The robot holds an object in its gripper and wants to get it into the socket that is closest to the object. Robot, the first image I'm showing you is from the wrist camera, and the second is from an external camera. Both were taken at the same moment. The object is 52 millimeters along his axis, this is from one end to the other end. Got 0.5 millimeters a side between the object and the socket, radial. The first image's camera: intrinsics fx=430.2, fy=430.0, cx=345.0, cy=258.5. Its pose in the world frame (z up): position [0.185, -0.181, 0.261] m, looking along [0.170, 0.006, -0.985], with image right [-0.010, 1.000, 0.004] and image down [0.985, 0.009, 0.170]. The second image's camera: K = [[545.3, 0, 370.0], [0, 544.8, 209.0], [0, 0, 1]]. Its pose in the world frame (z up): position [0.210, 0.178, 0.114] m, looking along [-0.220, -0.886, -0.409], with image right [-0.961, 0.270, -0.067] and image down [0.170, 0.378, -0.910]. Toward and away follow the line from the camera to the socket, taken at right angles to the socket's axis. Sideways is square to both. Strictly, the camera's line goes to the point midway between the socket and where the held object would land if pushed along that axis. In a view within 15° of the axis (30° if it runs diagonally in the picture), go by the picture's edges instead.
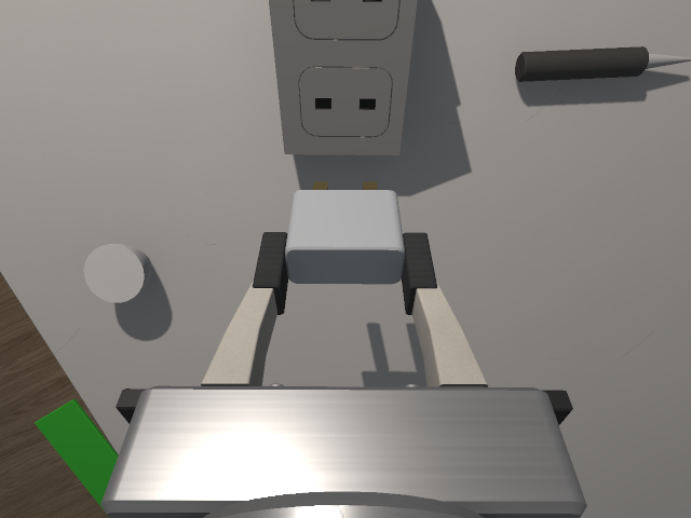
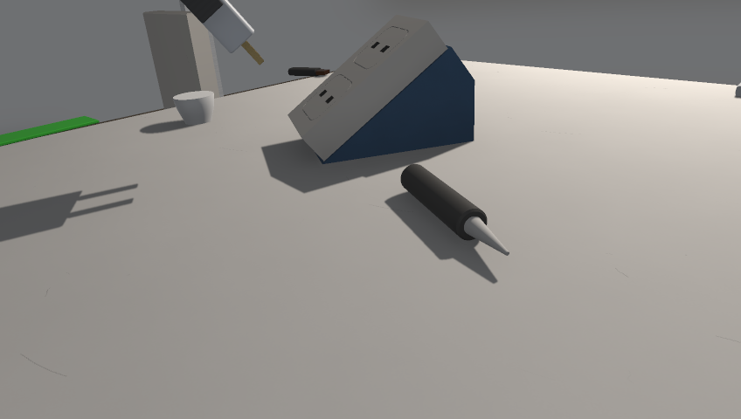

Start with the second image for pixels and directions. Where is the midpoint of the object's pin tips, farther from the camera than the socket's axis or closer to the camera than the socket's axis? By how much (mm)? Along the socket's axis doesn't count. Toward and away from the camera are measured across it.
0 mm
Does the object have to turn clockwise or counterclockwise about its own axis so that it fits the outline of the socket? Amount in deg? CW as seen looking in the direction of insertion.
0 deg
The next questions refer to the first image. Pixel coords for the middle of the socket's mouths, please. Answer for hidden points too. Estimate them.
[345, 104]
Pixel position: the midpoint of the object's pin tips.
[345, 184]
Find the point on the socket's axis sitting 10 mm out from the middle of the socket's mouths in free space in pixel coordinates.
[345, 113]
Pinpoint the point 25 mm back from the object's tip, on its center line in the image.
[345, 220]
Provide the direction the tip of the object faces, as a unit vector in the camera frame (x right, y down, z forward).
[0.00, -0.71, 0.70]
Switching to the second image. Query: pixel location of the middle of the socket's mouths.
[326, 96]
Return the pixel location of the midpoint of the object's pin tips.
[260, 60]
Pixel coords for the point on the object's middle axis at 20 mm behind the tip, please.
[236, 35]
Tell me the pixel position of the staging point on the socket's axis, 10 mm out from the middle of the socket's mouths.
[316, 85]
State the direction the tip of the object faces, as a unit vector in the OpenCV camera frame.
[0.61, 0.64, 0.46]
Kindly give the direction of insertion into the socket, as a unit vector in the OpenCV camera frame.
[0.61, 0.64, 0.46]
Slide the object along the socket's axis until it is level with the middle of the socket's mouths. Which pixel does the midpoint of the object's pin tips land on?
[308, 112]
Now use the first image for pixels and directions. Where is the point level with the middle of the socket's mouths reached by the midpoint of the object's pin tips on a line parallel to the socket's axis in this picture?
[345, 133]
